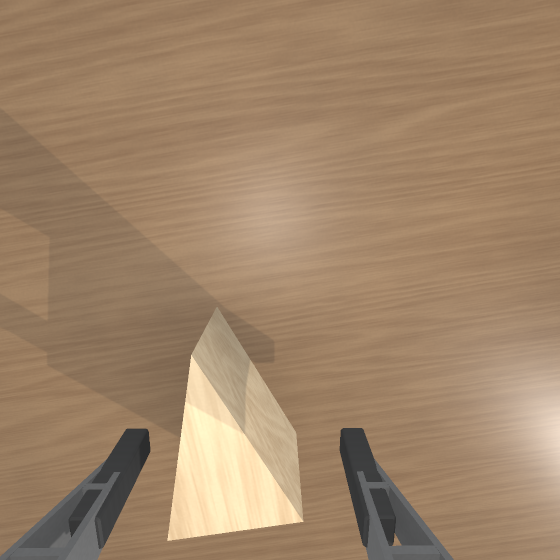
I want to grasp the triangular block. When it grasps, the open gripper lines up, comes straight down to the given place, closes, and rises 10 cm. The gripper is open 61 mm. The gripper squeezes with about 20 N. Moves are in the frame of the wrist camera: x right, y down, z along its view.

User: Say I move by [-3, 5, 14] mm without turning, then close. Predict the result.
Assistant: It's held firmly, and lifts cleanly.
